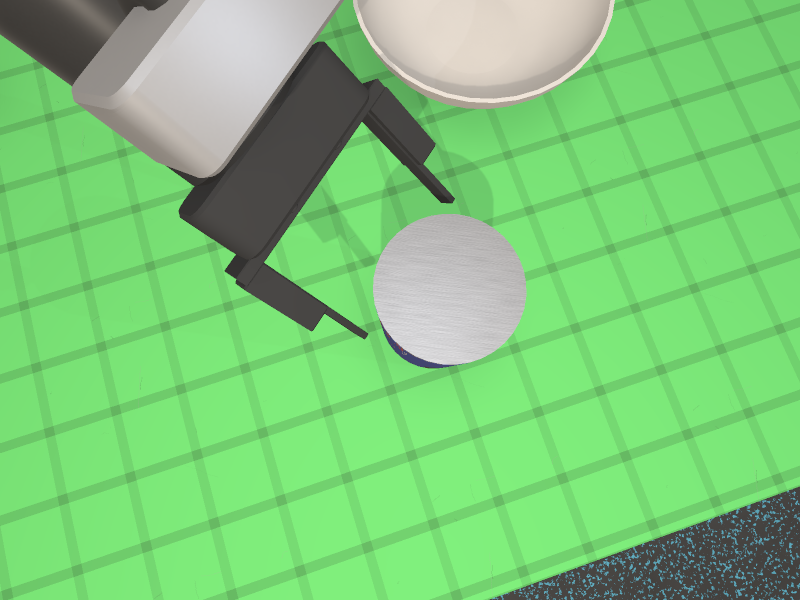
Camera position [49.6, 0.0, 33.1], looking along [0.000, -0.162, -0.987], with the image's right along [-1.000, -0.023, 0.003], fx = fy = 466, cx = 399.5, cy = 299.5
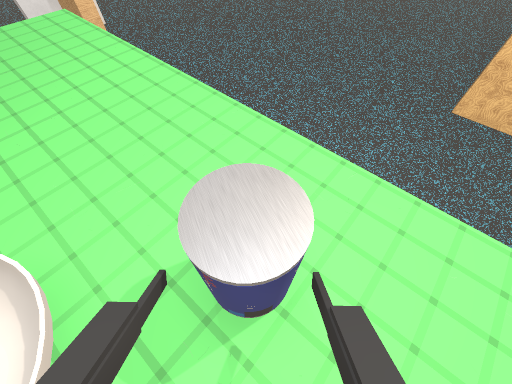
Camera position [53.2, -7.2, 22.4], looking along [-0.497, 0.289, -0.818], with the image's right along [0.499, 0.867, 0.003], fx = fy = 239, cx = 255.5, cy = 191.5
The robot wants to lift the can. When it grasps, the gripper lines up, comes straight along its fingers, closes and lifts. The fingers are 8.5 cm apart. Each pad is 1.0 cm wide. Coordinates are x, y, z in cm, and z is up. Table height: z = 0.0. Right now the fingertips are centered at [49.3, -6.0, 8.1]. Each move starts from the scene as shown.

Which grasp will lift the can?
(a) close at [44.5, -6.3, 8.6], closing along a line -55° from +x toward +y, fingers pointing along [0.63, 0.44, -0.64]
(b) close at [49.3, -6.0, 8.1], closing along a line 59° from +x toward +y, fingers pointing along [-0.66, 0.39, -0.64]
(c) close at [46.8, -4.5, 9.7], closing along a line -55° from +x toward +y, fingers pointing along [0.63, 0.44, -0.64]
(c)

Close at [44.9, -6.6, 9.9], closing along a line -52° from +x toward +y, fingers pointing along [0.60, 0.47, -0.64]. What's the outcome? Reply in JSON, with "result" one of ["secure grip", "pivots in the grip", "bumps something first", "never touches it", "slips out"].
{"result": "slips out"}

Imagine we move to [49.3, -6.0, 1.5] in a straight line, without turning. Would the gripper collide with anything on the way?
No.

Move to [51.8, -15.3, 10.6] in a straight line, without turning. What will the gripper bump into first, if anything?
Nothing

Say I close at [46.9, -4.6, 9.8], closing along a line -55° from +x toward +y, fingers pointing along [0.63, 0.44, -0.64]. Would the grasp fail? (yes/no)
no

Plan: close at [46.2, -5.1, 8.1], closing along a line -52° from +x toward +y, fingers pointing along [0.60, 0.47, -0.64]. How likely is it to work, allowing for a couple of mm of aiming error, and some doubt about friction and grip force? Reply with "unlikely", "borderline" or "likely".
likely
